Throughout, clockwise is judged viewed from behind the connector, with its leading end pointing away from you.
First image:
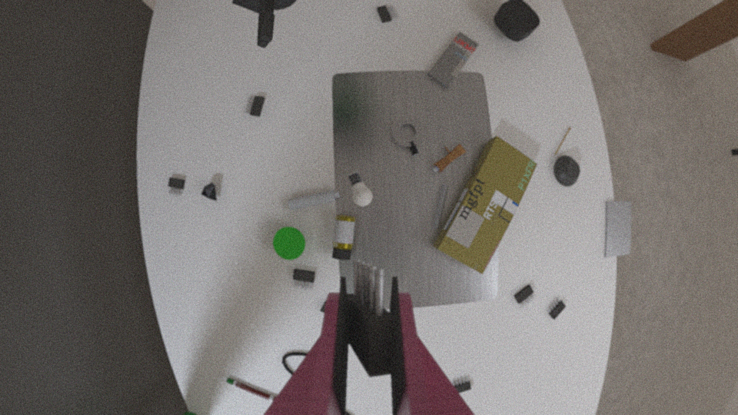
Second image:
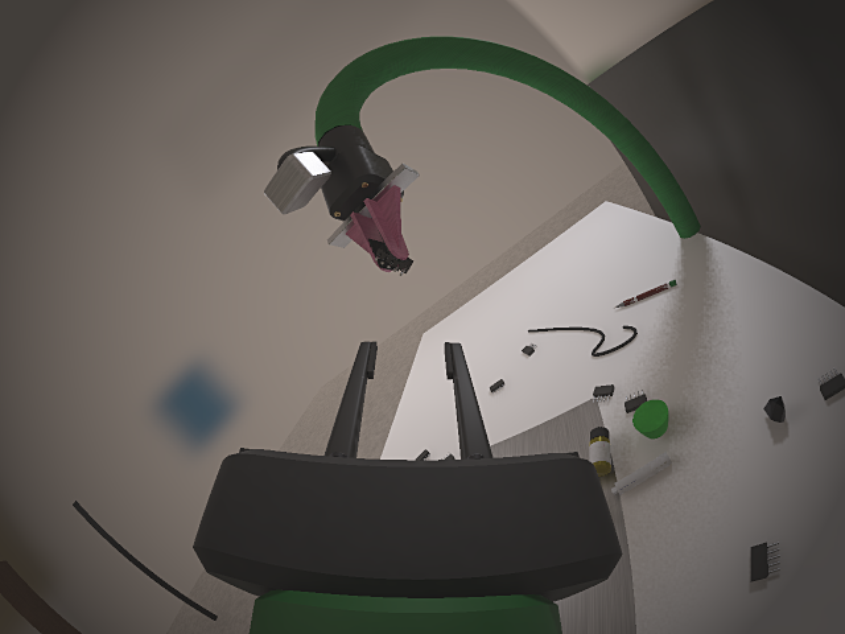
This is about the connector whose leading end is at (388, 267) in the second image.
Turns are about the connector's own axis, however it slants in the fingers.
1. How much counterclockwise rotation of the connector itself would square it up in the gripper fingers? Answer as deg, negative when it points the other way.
15
